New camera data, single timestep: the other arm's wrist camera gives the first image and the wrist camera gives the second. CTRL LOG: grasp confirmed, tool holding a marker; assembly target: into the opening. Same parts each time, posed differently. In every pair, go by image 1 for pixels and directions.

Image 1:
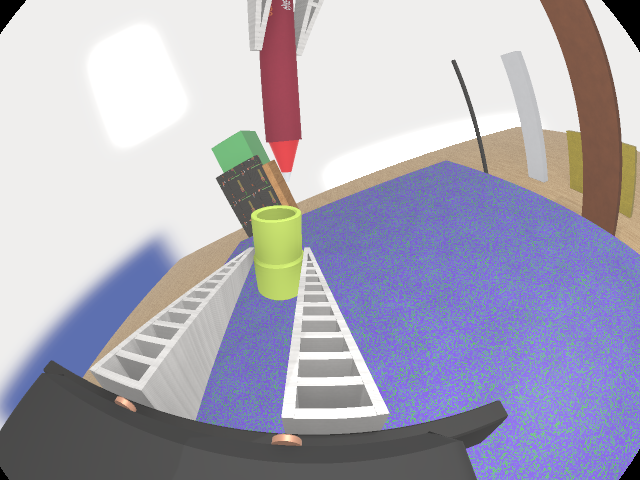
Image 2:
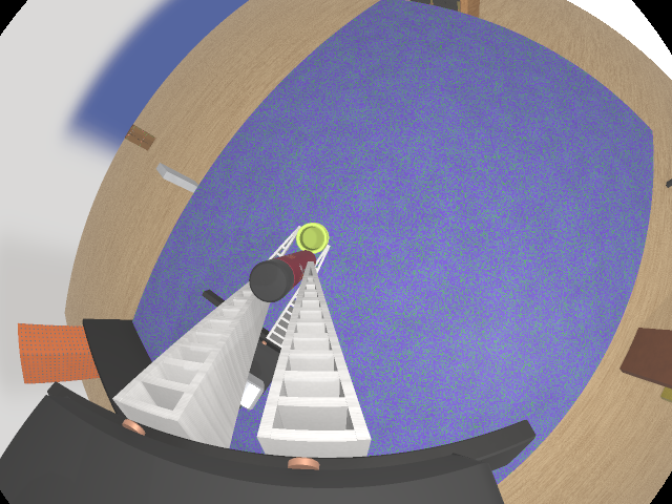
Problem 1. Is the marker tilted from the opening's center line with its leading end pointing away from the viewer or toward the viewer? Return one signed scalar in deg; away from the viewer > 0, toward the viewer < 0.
0
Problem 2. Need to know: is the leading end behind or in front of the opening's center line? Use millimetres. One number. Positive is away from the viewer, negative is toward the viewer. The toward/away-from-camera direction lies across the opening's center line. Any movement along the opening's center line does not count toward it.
-15.4

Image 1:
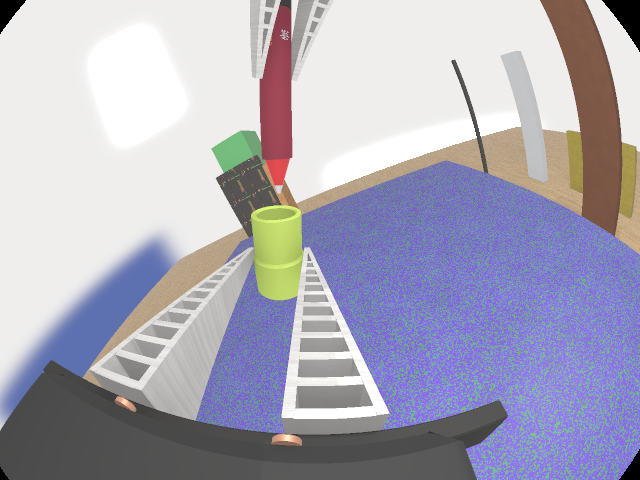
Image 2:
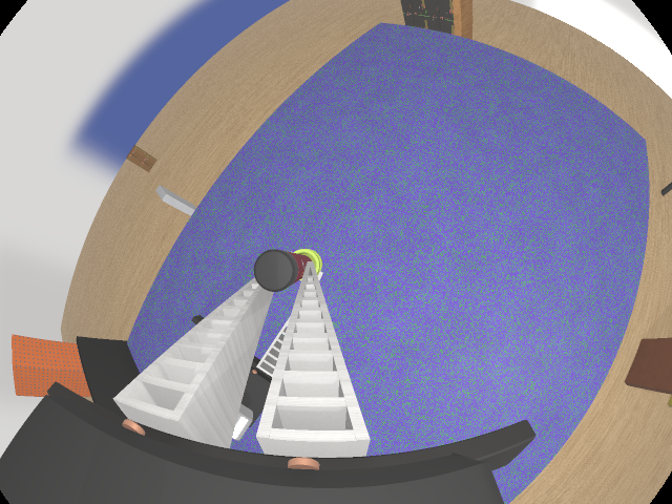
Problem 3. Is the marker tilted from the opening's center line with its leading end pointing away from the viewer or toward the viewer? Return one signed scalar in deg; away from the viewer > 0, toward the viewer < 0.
0
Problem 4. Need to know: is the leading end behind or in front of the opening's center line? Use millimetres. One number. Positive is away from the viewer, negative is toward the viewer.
1.1
